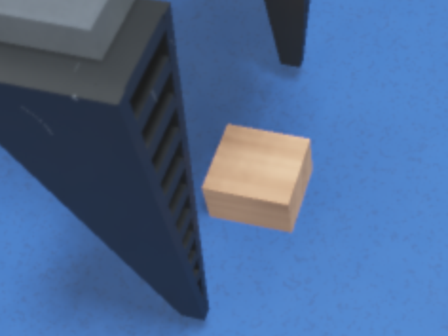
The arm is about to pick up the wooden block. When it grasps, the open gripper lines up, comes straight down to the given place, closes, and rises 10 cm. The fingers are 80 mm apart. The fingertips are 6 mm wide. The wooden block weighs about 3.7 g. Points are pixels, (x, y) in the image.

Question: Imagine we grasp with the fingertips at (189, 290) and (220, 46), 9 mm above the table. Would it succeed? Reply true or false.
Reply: false
